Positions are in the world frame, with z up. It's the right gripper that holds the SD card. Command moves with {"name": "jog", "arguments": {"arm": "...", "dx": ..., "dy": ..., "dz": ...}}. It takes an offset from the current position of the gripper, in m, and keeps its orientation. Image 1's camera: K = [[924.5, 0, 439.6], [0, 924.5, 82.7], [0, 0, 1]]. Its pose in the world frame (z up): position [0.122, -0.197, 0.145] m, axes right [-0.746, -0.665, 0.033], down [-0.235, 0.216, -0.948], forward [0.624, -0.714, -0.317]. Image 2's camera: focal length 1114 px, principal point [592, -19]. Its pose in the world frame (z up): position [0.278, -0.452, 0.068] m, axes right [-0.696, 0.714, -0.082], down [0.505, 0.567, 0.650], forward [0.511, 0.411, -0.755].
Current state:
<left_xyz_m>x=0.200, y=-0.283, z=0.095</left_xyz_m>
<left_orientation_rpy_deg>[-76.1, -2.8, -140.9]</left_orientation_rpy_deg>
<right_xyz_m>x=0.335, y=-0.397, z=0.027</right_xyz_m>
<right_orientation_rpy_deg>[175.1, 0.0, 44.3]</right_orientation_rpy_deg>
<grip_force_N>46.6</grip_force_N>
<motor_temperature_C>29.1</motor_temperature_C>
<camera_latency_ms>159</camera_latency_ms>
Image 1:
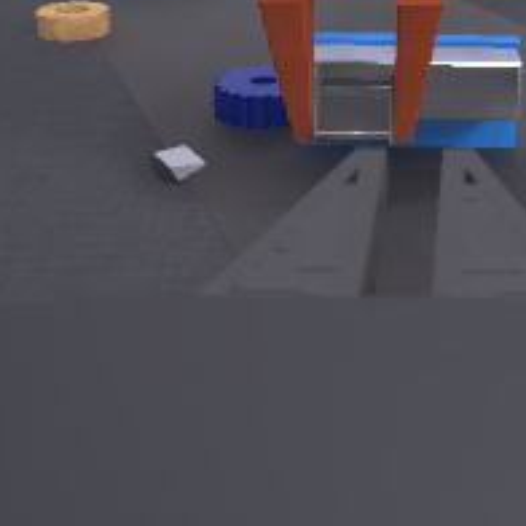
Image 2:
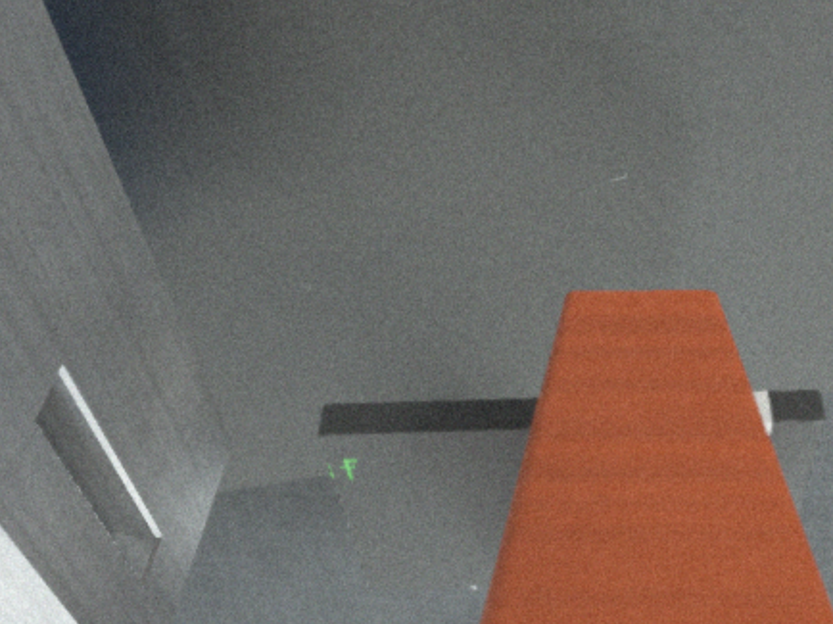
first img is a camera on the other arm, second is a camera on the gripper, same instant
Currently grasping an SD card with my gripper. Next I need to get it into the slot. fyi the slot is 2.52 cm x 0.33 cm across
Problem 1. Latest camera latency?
159 ms
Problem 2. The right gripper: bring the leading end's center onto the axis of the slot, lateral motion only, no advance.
{"name": "jog", "arguments": {"arm": "right", "dx": 0.000, "dy": 0.000, "dz": 0.000}}
